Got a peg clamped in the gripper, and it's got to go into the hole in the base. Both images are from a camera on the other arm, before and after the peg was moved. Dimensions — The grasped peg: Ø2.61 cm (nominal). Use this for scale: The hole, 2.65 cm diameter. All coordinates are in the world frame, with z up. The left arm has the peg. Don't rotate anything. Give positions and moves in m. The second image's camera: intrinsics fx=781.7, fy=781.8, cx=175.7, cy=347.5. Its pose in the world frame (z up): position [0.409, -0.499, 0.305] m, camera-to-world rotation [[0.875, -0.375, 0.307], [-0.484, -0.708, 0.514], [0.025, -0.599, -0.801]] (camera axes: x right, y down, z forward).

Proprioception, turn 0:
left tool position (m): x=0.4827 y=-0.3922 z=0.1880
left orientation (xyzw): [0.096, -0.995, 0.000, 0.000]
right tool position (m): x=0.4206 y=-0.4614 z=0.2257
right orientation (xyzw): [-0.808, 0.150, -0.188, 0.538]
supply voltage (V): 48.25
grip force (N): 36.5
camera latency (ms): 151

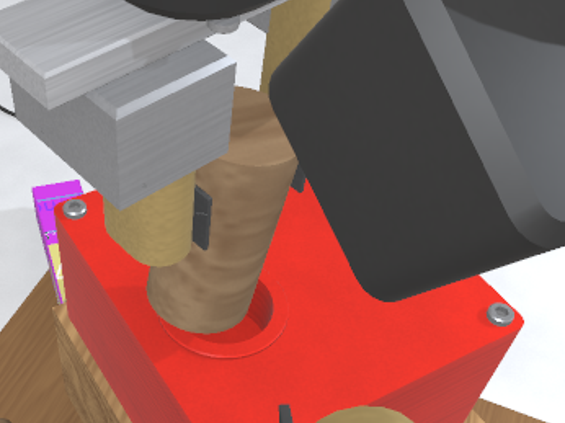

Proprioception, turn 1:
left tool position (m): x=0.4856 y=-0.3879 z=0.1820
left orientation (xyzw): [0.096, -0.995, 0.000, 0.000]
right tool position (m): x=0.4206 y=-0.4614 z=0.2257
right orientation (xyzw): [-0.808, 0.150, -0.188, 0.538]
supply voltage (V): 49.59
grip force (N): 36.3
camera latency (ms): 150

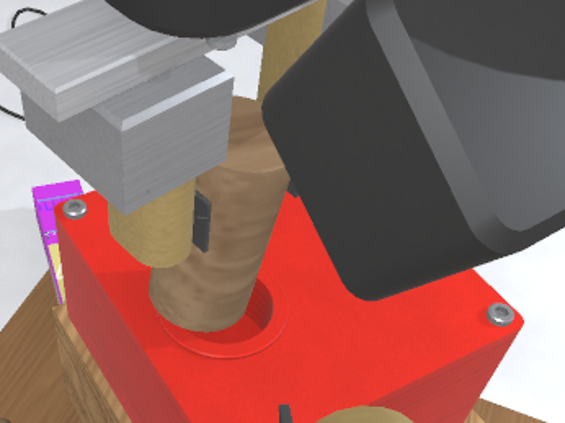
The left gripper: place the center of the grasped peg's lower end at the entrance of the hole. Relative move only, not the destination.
x=0.0051 y=-0.0041 z=-0.0027
